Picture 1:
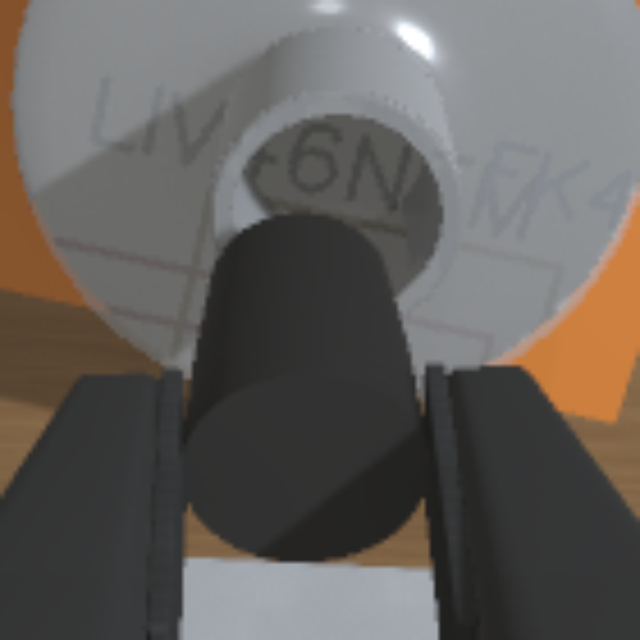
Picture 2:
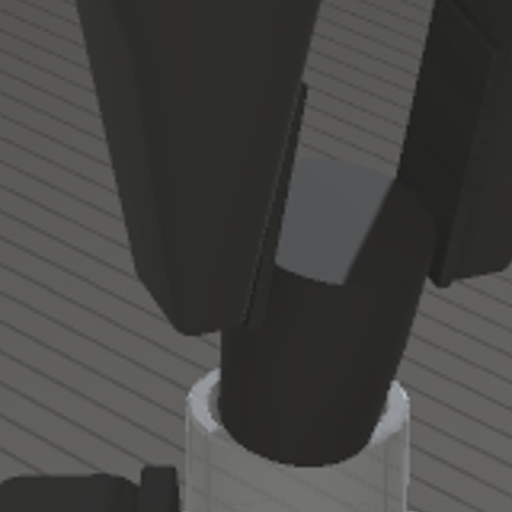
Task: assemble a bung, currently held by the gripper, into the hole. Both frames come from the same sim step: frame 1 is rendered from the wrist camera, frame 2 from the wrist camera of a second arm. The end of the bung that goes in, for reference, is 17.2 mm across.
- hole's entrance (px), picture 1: (337, 216)
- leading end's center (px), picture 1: (299, 287)
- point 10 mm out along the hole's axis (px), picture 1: (338, 256)
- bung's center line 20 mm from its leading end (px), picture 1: (305, 443)
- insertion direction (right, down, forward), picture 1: [-0.02, -0.37, 0.93]
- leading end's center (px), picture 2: (296, 413)
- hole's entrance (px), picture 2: (298, 401)
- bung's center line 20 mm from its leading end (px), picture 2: (330, 248)
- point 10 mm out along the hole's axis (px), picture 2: (298, 308)
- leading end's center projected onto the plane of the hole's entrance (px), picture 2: (296, 433)
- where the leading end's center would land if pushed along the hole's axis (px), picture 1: (299, 279)

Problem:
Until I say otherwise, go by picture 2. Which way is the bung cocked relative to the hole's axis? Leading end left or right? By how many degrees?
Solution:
left, 9°

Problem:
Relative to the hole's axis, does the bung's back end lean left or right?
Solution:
right

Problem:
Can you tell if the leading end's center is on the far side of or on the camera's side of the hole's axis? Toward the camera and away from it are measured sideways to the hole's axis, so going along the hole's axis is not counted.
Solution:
camera's side

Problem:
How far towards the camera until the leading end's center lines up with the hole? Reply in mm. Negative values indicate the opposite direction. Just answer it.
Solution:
-6

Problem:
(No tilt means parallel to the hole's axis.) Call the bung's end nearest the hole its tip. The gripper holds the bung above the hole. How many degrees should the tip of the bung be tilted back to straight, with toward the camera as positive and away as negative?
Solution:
+12°

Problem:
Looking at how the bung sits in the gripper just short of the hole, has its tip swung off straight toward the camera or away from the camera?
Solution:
Its tip has swung 12° away from the camera.

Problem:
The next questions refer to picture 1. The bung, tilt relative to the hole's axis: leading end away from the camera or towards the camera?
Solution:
towards

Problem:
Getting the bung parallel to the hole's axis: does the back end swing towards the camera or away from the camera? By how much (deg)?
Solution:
towards, 15°
